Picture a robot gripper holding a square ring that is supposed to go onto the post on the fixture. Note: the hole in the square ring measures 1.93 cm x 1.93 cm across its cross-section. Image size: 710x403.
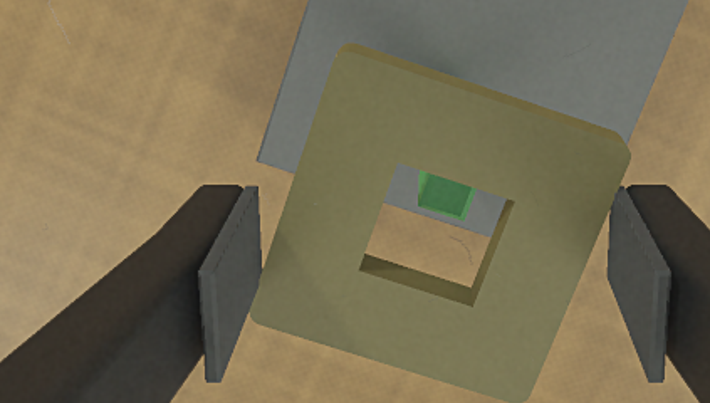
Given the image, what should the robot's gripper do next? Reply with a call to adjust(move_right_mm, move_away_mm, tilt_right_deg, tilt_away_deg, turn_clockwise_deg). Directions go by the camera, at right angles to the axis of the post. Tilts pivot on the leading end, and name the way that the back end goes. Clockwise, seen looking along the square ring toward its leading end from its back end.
adjust(2.4, -0.3, 0, 0, 0)
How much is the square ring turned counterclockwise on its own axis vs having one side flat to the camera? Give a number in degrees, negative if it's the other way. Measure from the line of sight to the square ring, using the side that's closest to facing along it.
-19.6
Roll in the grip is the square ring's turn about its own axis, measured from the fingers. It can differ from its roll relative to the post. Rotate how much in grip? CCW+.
+19.4°
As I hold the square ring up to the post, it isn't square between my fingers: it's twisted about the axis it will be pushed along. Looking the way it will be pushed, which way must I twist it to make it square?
Counterclockwise
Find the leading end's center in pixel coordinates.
(436, 219)
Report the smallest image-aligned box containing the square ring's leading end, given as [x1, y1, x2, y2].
[253, 38, 627, 384]
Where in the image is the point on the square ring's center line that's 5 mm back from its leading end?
(436, 234)
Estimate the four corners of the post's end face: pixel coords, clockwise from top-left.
(438, 173), (473, 184), (460, 216), (425, 205)
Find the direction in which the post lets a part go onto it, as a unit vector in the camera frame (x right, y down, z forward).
[0.00, -0.21, 0.98]
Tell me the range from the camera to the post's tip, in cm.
14.4 cm
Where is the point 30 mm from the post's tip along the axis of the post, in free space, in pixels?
(453, 290)
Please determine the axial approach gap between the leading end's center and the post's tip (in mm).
8.4 mm
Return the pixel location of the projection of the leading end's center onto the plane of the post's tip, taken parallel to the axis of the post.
(435, 196)
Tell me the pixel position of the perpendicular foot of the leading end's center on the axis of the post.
(450, 217)
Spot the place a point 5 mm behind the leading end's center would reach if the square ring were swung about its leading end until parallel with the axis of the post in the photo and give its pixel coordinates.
(436, 234)
